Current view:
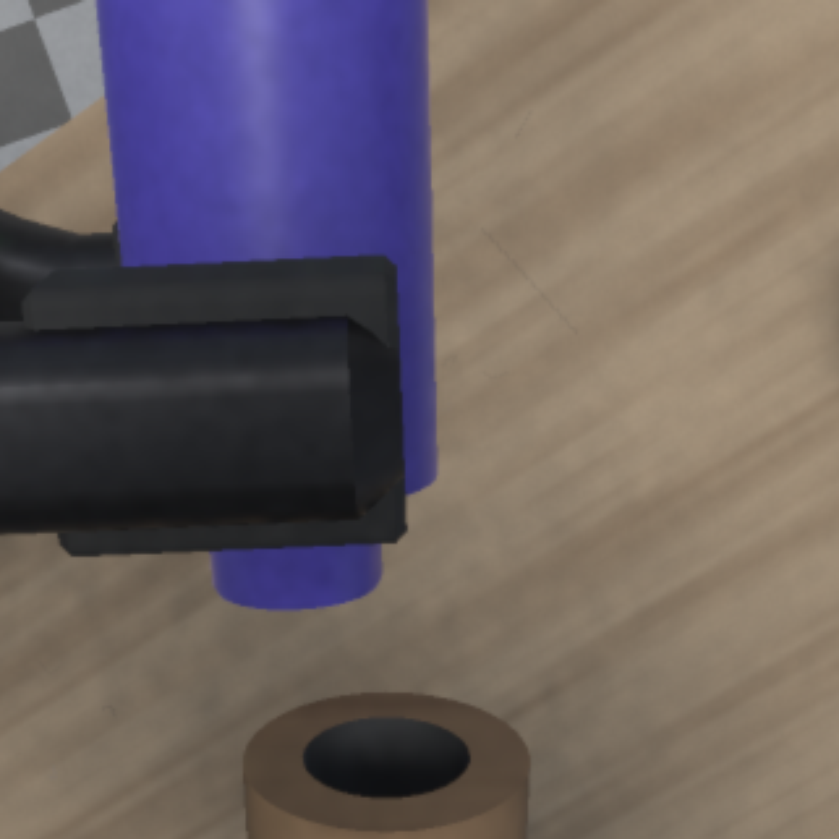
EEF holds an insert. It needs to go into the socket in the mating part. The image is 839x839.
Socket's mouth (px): [386, 755]
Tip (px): [298, 584]
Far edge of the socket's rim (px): [383, 717]
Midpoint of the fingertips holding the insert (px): [398, 345]
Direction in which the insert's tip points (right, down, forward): [0.04, 0.93, 0.37]
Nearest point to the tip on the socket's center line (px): [385, 584]
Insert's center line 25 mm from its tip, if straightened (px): [281, 66]
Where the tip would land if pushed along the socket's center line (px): [303, 755]
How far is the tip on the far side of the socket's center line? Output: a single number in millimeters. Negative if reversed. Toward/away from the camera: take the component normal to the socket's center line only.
0.2
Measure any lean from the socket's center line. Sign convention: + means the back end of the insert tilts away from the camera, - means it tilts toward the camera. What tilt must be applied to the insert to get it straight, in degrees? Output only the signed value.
-5
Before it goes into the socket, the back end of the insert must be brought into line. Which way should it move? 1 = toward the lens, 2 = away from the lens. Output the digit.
1
